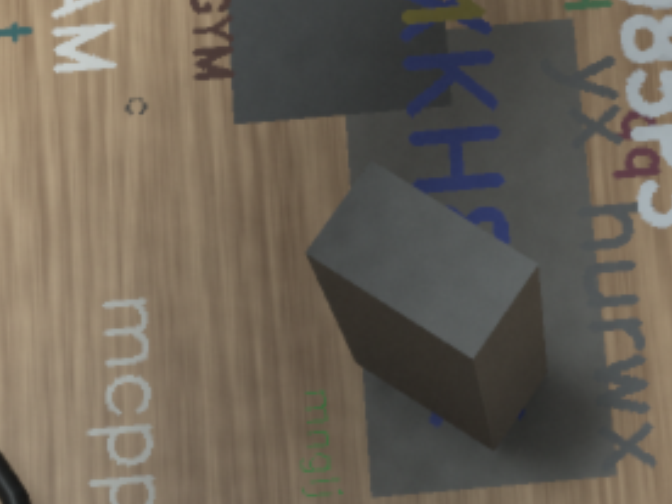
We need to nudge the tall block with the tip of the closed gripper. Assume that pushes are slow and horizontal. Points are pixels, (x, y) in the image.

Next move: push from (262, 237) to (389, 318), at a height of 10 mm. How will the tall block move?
It slides along with almost no turn.
